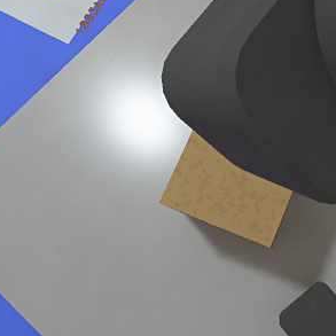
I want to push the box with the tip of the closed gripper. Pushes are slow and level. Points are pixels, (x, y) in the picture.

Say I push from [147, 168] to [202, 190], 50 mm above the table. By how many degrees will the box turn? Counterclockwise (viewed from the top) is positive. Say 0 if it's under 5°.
14
